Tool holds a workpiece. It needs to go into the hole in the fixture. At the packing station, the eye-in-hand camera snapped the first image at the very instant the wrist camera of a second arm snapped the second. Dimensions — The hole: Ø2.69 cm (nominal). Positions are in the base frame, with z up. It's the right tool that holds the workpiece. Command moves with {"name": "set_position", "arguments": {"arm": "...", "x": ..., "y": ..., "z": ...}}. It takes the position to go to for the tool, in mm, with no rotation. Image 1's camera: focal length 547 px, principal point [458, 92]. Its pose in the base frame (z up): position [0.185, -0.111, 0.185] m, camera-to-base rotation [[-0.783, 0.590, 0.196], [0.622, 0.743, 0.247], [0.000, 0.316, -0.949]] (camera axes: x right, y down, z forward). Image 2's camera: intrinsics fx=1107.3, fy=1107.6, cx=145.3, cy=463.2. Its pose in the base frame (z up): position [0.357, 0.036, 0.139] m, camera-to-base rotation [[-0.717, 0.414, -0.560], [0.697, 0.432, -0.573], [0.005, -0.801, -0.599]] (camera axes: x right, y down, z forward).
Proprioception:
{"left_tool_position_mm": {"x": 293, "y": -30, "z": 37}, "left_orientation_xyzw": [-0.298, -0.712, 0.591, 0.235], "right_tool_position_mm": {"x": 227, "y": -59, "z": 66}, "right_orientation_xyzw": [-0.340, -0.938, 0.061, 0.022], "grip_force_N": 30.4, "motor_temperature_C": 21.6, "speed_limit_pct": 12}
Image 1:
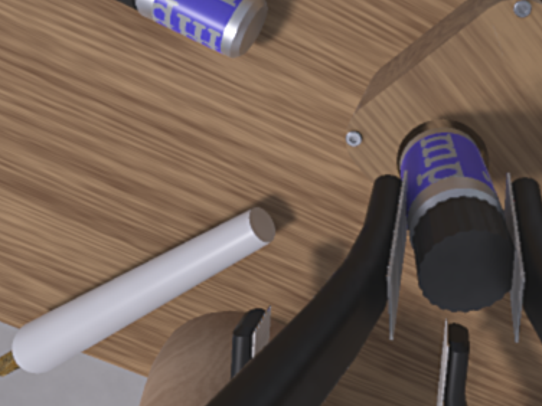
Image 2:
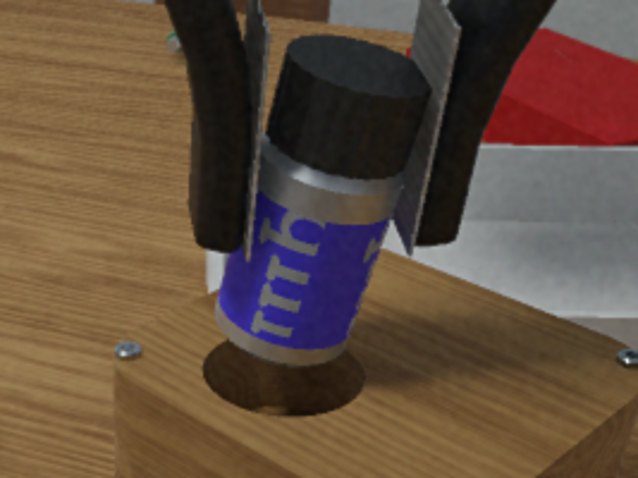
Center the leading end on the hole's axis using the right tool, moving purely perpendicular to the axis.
{"name": "set_position", "arguments": {"arm": "right", "x": 228, "y": -56, "z": 66}}
